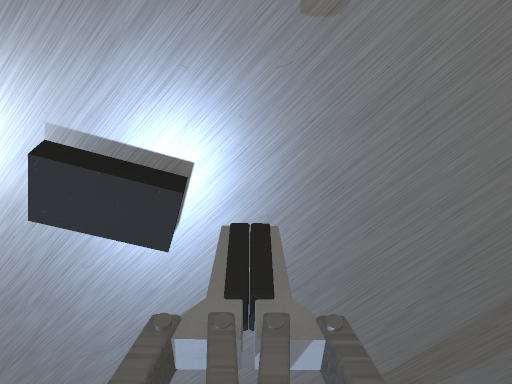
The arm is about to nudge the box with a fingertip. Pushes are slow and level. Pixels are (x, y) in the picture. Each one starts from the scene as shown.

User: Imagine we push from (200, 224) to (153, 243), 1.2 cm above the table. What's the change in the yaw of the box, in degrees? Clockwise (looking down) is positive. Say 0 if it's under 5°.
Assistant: 25

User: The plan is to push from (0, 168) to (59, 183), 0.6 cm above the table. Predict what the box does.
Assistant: It slides along with almost no turn.

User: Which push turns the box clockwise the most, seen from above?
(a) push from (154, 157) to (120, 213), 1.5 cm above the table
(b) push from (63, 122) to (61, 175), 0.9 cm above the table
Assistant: (a)

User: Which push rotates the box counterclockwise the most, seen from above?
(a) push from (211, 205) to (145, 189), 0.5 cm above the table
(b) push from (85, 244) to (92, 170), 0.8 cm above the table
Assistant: (a)

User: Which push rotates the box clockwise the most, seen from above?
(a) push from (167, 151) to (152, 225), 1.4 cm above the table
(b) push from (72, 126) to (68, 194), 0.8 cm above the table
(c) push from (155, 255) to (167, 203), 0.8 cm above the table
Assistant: (a)
